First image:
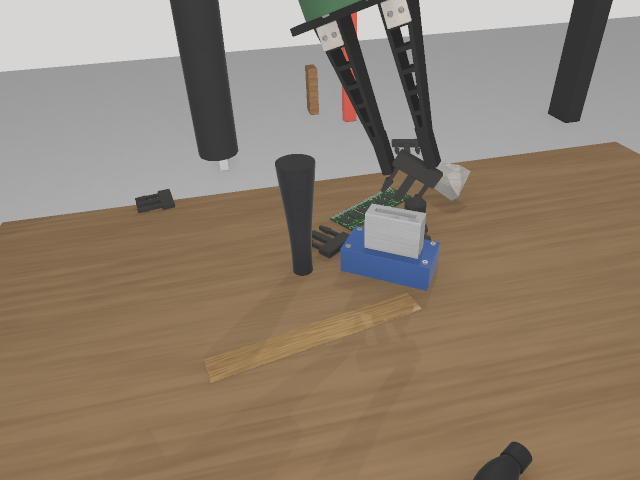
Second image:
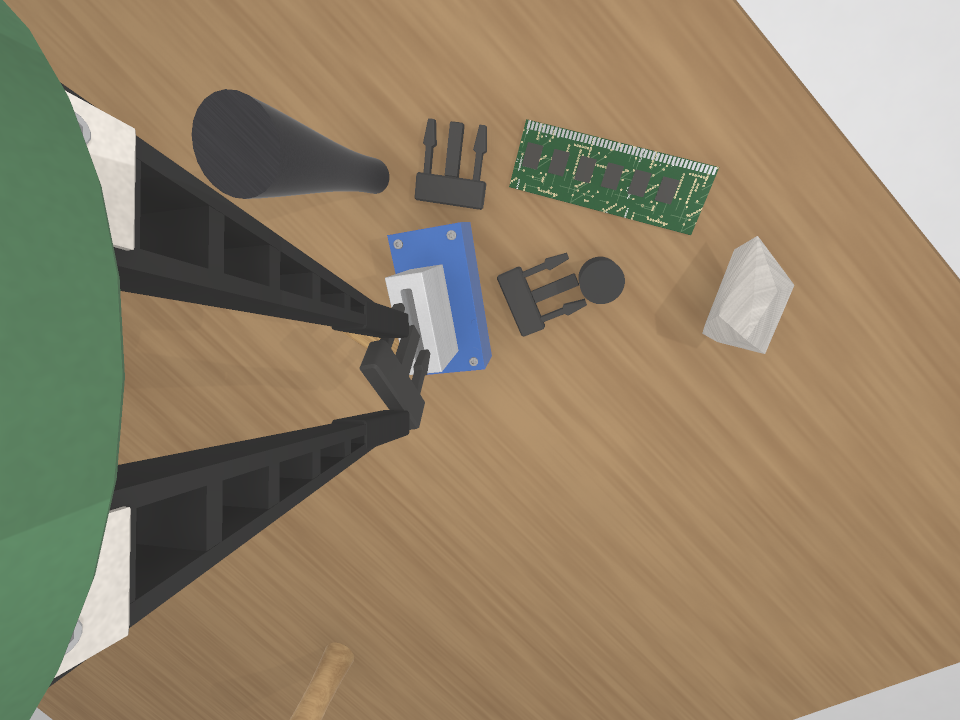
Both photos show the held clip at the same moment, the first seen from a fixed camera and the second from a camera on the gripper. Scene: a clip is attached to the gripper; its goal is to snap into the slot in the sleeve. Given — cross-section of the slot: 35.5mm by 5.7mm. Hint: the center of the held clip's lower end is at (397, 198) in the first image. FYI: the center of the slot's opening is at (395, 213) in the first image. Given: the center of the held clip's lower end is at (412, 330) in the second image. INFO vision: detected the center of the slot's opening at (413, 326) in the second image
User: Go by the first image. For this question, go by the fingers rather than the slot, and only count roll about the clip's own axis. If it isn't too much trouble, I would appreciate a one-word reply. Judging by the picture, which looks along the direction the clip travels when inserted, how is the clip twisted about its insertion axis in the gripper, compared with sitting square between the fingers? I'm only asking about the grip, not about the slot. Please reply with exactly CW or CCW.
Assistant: CCW
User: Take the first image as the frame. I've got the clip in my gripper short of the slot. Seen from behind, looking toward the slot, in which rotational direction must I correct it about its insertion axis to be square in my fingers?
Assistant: Clockwise
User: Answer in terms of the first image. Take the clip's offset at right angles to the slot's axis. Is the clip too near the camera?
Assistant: No
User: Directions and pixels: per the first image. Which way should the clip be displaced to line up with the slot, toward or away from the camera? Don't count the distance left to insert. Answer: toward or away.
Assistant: toward
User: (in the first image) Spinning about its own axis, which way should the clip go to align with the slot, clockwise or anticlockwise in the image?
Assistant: It should go clockwise.
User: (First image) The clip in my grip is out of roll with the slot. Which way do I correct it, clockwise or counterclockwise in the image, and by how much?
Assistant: Clockwise, by 5°.
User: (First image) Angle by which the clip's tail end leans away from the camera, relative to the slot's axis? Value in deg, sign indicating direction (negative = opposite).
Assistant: -7
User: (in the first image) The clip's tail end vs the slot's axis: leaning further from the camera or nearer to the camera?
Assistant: Nearer
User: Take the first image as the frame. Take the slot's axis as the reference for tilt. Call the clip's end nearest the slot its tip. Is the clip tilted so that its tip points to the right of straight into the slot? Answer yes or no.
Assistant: no
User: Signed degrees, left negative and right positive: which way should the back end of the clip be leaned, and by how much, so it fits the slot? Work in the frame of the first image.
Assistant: -26°
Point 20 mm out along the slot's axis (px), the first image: (396, 192)
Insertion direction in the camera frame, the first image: [0.04, 0.83, 0.56]
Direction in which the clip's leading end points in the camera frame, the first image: [-0.38, 0.65, 0.66]
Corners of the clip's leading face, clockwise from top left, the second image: (392, 304), (402, 302), (430, 354), (422, 355)
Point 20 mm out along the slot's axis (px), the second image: (397, 337)
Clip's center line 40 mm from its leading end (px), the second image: (391, 400)
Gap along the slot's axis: 11.5 mm
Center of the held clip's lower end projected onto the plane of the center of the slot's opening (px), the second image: (421, 324)
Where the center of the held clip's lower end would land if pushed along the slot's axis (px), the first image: (396, 210)
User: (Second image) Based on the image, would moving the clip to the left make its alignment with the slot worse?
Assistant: No
